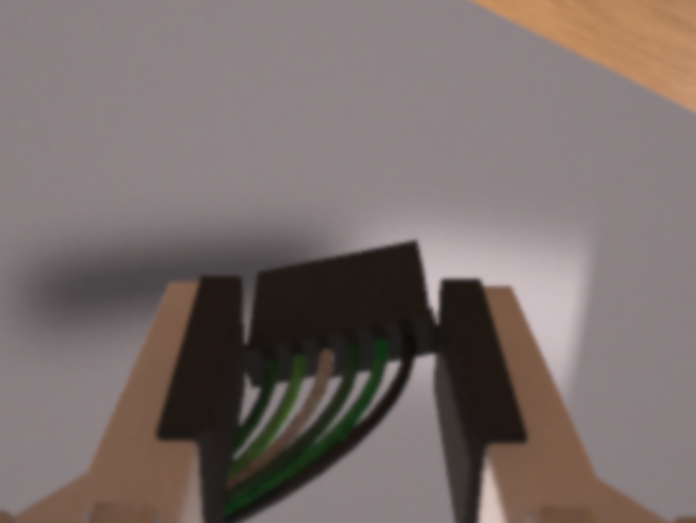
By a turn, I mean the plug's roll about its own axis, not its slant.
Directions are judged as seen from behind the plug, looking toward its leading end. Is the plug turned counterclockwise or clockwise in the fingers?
Counterclockwise
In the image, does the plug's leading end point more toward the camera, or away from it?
Away
